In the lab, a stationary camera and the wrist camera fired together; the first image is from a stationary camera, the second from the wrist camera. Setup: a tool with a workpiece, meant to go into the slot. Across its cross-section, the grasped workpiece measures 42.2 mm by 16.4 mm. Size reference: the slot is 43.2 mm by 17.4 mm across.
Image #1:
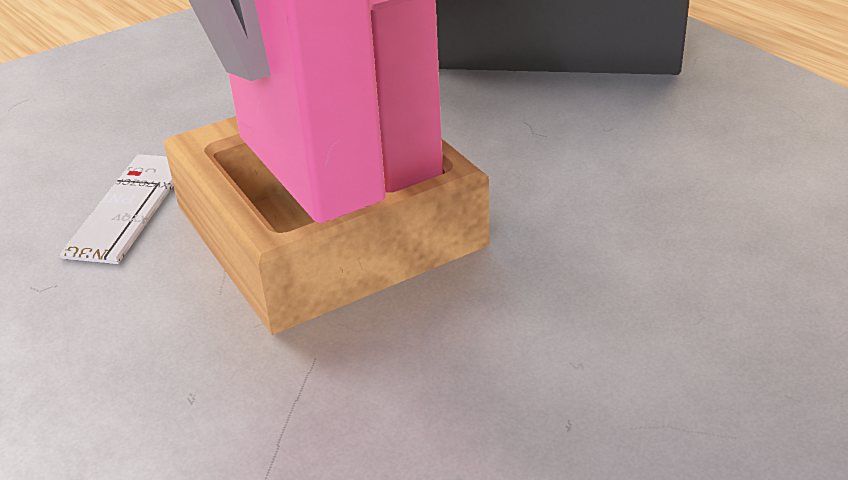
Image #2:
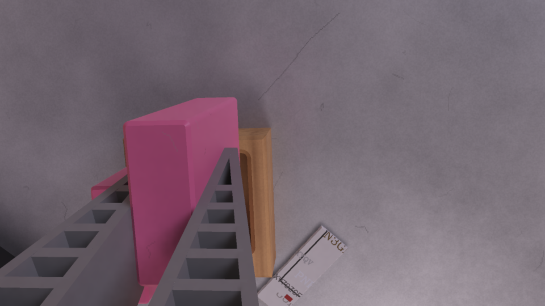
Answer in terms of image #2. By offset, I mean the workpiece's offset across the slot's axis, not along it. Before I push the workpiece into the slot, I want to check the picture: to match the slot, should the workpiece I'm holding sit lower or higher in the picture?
lower

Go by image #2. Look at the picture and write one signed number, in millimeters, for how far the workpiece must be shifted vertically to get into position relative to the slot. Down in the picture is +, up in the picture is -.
+25 mm
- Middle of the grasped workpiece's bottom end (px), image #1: x=309, y=167
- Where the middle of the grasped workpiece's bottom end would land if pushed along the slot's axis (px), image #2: x=226, y=145
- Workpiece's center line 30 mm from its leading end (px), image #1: x=292, y=43
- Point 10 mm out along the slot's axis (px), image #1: x=269, y=140
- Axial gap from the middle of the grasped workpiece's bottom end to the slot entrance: 16 mm
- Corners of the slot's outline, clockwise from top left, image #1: x=209, y=147, x=271, y=127, x=346, y=204, x=278, y=229
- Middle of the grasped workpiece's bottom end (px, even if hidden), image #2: x=218, y=152

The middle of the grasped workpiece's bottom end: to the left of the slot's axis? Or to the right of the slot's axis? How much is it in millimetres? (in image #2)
0 mm
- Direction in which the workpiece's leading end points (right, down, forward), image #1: [0.04, 0.79, 0.61]

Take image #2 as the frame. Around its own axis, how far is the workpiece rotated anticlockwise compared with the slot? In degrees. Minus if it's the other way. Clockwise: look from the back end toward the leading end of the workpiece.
0
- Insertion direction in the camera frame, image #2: [0.09, -0.20, 0.98]
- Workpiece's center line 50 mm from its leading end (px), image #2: x=181, y=188
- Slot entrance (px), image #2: x=228, y=204
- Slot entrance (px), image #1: x=274, y=174
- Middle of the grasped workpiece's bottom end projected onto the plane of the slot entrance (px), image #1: x=317, y=226
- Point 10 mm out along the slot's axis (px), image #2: x=223, y=211

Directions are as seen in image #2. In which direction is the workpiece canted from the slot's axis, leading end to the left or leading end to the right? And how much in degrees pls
0°

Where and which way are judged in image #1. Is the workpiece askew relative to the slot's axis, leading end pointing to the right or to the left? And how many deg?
0°

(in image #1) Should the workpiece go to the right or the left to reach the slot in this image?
The left
